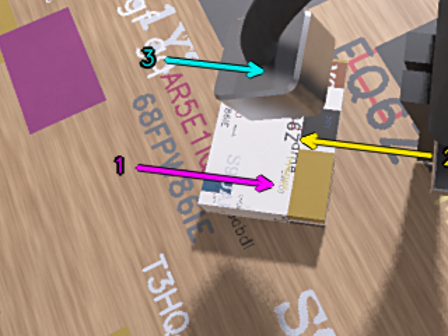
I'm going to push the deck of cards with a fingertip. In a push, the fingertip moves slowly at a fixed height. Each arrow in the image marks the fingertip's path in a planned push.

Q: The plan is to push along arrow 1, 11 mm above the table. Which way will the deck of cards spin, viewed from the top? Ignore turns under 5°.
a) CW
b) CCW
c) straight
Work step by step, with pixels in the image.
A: The push goes from (138, 167) to (270, 184).
In the image, it goes mostly right.
The center of mass is at (278, 134).
The push's line passes below the center of mass.
Pushing right, below the center of mass, turns it counterclockwise.
Answer: b
